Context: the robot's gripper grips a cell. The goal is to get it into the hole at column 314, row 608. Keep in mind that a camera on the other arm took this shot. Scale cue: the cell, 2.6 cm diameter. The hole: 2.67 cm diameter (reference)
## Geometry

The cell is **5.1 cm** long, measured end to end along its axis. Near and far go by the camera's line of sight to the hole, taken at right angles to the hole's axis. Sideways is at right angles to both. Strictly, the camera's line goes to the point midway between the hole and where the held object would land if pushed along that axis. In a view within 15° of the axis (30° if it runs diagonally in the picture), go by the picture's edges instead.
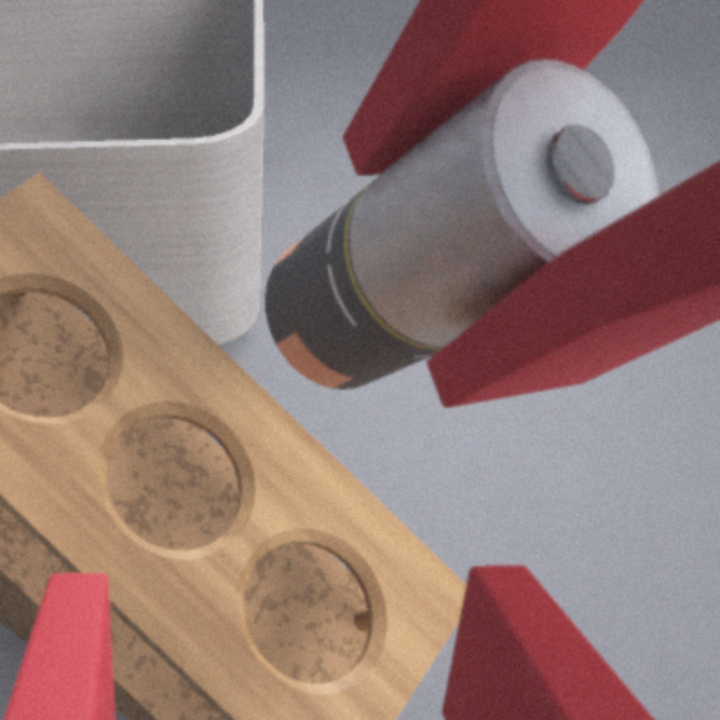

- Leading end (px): (332, 314)
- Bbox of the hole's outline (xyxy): [247, 539, 377, 682]
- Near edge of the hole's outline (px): (262, 649)
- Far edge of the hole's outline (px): (362, 570)
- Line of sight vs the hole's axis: 30 degrees
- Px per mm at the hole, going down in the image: 5.5
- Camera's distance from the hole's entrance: 15.8 cm
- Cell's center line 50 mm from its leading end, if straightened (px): (549, 93)
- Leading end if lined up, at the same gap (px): (405, 573)
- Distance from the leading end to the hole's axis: 44.4 mm
